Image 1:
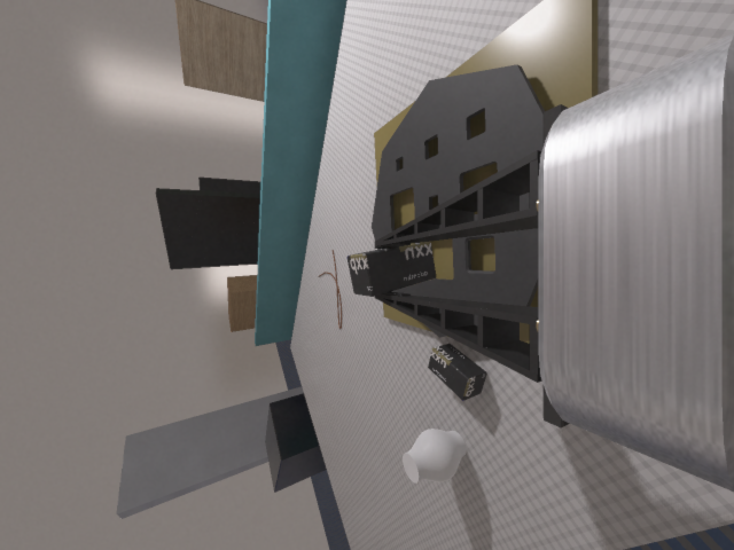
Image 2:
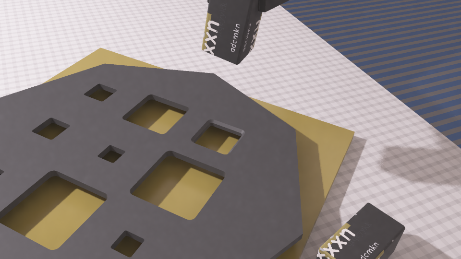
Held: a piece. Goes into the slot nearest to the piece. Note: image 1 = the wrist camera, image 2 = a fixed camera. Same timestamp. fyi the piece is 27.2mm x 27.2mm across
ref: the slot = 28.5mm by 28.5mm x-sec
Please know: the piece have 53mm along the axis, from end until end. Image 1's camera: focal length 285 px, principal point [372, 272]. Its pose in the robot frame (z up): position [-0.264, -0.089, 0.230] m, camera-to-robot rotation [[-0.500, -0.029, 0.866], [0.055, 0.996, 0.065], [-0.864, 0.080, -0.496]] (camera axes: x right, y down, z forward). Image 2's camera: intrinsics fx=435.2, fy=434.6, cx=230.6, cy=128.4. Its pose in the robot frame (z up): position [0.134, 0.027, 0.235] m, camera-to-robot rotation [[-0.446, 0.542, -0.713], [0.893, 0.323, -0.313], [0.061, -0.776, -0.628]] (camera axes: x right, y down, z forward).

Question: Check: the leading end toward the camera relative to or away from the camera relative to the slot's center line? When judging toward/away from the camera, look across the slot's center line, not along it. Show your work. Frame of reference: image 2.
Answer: Image 2: leading end at [227, 49], slot at [218, 136]
Image 1: leading end at [421, 259], slot at [479, 255]
Let g be the gap along the axis, d the offset away from image 2's camera, and s the offset to the right in image 2
s ≈ 3.1 mm
In image 2 it looks 58.1 mm out along the axis: 0.77 g + 0.64 d = 58.1
In image 1 it looks 39.9 mm out along the axis: 0.64 g - 0.71 d - 0.31 s = 39.9
Solving: g = 70.5 mm, d = 6.0 mm
Answer: away
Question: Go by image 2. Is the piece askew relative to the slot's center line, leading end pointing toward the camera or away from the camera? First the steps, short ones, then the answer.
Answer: If it were straight, the piece would be seen about 61° from end-on
It's seen about 58° from end-on
Its back end leans 61 - 58 = 3° toward the camera, so its leading end points away from the camera
Answer: away
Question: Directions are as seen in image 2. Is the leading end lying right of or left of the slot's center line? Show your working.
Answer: Leading end at [227, 49], slot at [218, 136]
Gap along the axis ≈ 70.8 mm
Pushed straight in, it lands at [222, 131]
Its miss has a component of 4.1 px right
Scale that way ≈ 1.31 px/mm
Offset = 4.1 / 1.31 = 3.1 mm
Answer: right
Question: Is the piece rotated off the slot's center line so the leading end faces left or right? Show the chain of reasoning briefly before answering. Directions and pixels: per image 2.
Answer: Leading end at [227, 49]
30 mm back along its center line: [236, 8]
If it were straight, that would be at [230, 6]
The difference has a component of 5.7 px right
At about 1.61 px/mm, that's 5.7 / 1.61 = 3.5 mm
Its back end leans asin(3.5 / 30) = 7° that way, so its leading end points left
Answer: left
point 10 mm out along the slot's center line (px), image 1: [471, 255]
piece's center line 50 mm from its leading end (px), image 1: [363, 274]
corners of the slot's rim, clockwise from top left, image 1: [466, 239], [493, 237], [494, 271], [467, 270]
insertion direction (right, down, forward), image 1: [0.86, -0.08, 0.50]
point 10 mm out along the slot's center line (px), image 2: [218, 125]
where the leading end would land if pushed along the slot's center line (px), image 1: [486, 255]
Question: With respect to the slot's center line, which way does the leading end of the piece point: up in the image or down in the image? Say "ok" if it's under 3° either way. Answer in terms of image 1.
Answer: up
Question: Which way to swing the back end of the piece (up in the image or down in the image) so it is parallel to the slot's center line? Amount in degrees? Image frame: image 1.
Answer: up, 8°
